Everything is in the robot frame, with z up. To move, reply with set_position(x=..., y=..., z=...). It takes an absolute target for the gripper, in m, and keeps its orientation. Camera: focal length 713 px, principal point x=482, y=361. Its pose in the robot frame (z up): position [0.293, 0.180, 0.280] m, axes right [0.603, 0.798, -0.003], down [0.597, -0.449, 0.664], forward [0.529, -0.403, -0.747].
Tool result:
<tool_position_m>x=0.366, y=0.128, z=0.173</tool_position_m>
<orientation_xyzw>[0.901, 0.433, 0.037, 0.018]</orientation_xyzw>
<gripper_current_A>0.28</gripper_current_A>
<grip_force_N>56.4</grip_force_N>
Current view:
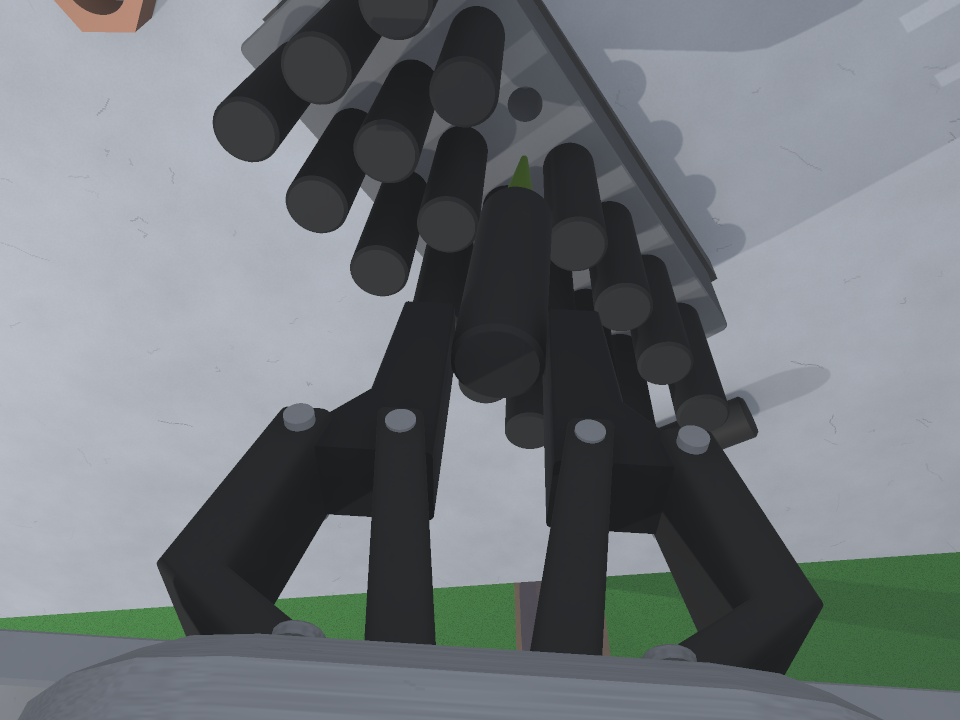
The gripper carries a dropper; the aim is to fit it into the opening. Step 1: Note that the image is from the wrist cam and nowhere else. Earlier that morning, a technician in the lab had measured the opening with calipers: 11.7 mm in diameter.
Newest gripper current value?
0.28 A
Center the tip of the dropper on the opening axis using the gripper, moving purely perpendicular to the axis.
set_position(x=0.365, y=0.129, z=0.173)
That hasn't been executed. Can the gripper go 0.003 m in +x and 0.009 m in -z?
set_position(x=0.369, y=0.128, z=0.164)
